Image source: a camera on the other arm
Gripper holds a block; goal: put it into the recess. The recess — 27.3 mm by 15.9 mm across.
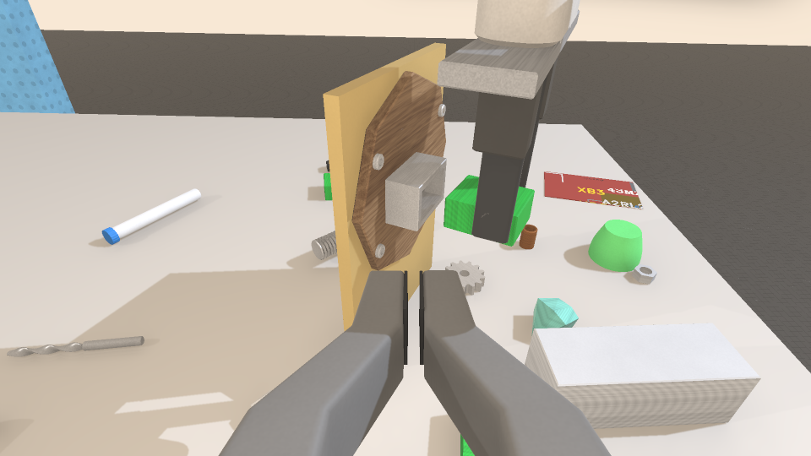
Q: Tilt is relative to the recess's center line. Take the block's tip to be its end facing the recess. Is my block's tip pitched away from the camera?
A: Yes.
